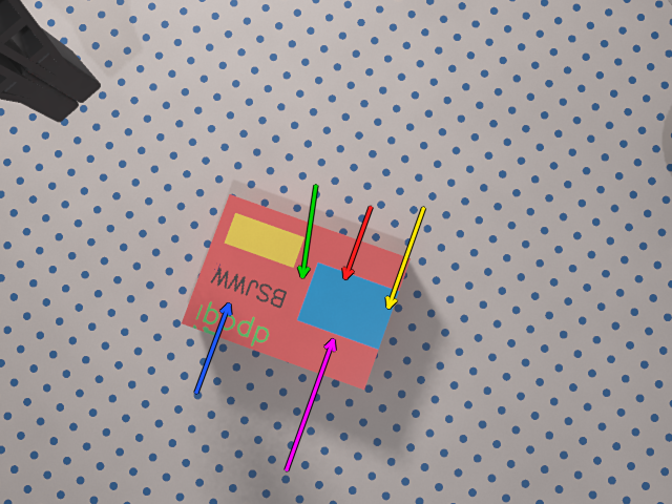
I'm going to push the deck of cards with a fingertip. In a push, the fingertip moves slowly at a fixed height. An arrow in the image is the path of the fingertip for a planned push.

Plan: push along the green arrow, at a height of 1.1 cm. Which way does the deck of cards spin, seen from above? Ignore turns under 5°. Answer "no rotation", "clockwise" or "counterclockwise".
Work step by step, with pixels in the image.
The push goes from [315, 186] to [302, 276].
In the image, it goes mostly down.
The center of mass is at [299, 290].
The push's line passes through the center of mass.
Pushing down, through the center of mass, slides it with almost no turn.
Answer: no rotation
